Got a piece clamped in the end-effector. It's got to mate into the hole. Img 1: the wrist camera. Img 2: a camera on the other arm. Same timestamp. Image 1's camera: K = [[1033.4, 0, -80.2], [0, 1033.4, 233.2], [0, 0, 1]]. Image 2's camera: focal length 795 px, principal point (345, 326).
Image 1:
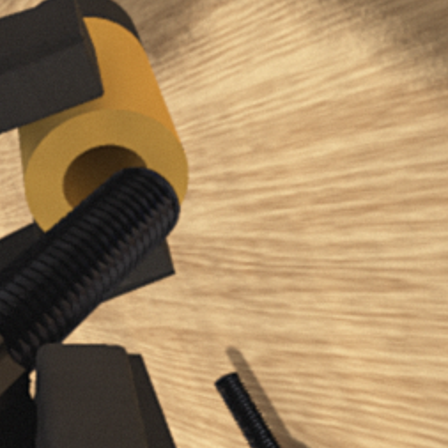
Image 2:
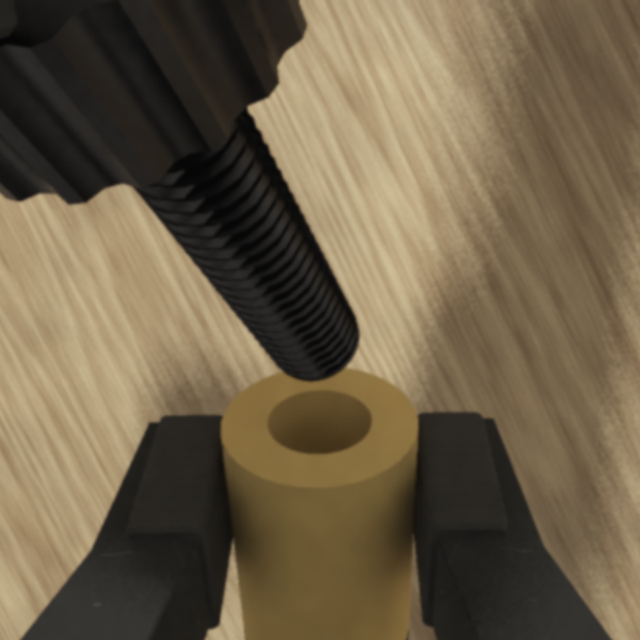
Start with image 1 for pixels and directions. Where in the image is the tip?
(144, 201)
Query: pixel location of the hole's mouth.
(106, 183)
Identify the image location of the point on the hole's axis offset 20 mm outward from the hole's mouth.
(124, 255)
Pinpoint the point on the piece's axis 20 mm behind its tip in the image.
(76, 264)
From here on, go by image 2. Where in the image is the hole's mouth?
(319, 420)
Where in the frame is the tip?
(316, 340)
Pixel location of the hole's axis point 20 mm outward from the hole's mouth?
(314, 281)
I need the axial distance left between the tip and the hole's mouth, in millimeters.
9.1
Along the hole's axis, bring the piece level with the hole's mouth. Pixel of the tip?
(318, 398)
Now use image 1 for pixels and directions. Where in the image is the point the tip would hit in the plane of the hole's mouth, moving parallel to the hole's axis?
(135, 171)
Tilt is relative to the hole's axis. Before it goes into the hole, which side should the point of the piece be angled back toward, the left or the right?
It should be angled back toward the left.
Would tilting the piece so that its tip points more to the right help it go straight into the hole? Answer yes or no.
no
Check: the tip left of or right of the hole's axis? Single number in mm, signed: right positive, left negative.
4.7
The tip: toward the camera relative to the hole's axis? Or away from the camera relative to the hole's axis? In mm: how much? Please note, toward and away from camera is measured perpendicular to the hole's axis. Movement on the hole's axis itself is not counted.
0.7 mm toward
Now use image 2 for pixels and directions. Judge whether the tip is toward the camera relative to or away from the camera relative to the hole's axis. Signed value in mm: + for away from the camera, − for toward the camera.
4.7
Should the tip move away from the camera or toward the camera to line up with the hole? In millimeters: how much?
4.7 mm toward
